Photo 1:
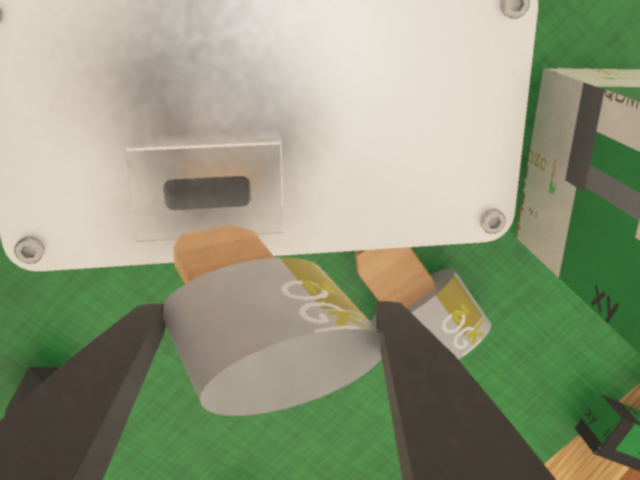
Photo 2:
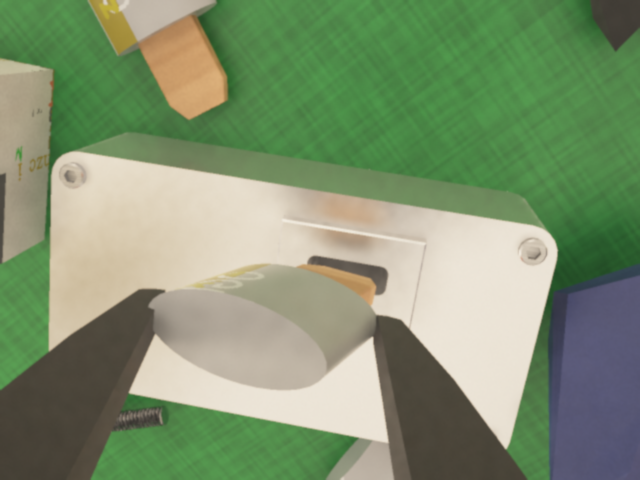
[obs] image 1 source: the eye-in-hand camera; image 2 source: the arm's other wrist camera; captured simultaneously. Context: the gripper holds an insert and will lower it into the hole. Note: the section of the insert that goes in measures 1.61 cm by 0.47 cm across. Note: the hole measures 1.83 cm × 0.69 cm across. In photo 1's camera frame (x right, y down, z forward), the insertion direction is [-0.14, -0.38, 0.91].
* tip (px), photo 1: (207, 236)
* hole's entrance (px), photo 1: (207, 193)
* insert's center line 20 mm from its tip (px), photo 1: (241, 287)
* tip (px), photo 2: (345, 279)
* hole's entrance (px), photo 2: (346, 275)
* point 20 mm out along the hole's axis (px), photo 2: (337, 310)
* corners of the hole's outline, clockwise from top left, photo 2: (308, 254), (389, 267), (384, 296), (304, 282)
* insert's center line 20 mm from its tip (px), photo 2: (303, 301)
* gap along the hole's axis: 13.9 mm
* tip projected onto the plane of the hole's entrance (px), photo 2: (350, 258)
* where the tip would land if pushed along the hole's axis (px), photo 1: (207, 211)
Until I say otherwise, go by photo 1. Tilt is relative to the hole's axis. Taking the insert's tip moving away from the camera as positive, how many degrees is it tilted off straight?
-4°
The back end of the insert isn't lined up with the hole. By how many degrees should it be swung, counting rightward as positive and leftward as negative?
-18°
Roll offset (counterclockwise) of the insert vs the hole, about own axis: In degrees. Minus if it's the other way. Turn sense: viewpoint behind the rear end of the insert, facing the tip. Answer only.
0
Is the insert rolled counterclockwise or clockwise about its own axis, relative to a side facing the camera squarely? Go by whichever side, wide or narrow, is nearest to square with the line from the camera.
clockwise
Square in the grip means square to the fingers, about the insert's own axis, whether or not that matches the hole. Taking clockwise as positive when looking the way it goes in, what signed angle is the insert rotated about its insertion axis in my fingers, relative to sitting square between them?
2°
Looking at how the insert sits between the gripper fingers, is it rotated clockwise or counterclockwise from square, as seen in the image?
Clockwise
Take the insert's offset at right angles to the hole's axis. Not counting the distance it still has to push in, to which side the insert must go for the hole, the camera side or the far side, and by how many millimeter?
To the camera side, 4.2 mm.
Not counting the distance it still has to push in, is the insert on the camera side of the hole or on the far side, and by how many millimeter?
On the far side, 4.2 mm.
